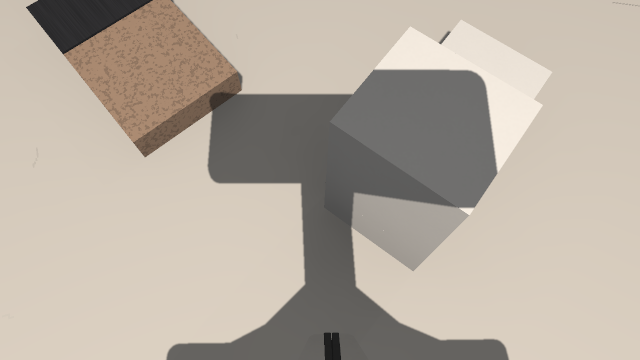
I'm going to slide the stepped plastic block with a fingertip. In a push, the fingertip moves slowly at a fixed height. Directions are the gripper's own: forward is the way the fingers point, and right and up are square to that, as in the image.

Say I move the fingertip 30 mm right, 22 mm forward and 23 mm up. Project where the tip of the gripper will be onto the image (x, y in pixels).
[449, 200]

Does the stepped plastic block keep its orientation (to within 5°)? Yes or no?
No

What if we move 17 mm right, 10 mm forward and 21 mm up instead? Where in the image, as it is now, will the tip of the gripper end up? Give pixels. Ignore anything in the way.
[405, 235]

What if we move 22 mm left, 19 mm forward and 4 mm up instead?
[240, 277]

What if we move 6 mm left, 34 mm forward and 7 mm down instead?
[304, 281]

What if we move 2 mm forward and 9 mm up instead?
[331, 300]
